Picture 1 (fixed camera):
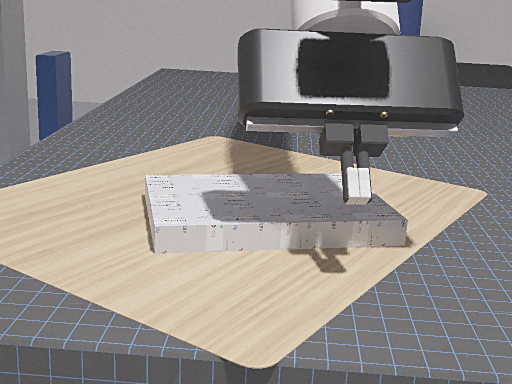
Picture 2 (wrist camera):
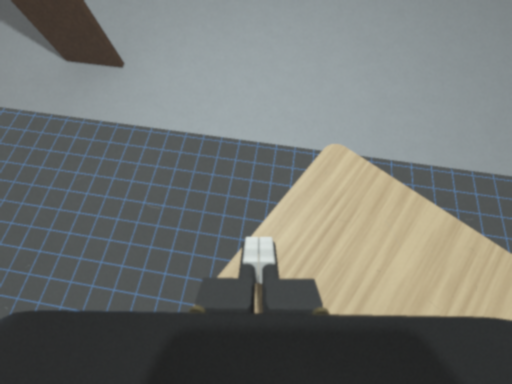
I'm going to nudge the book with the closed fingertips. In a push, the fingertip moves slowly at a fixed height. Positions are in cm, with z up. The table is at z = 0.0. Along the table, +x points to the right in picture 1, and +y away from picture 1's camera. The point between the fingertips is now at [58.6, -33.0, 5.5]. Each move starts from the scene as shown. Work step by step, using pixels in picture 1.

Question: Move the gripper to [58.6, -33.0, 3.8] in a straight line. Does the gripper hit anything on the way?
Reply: Path of the gripper's tip: [357, 201] to [355, 226]
Height above the table: 5.5 cm to 3.8 cm
Nothing is in the way.
Answer: No.

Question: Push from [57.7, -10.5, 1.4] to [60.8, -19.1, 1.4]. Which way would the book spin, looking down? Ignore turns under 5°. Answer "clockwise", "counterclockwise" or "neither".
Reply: Center of mass: [266, 207]
Path: [310, 168] to [355, 197]
Looking along the push, its line passes 7.9 cm left of the center of mass.
Pushing on the left turns it clockwise.
Answer: clockwise

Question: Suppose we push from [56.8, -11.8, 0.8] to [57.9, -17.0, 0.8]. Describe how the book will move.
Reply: Center of mass: [266, 207]
Path: [301, 177] to [317, 194]
Looking along the push, its line passes 5.4 cm left of the center of mass.
Pushing on the left turns it clockwise.
Answer: It slides, and turns clockwise by about 10° (seen from above).

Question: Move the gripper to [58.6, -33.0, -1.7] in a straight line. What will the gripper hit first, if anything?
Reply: Path of the gripper's tip: [357, 201] to [346, 308]
Height above the table: 5.5 cm to -1.7 cm
After 5.2 cm, a finger hits the table at [338, 280].
Answer: The table

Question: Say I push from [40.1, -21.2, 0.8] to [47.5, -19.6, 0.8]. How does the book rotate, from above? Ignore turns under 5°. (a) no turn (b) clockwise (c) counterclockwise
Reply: Center of mass: [266, 207]
Path: [98, 199] to [193, 197]
Looking along the push, its line passes 3.4 cm left of the center of mass.
Pushing on the left turns it clockwise.
Answer: b
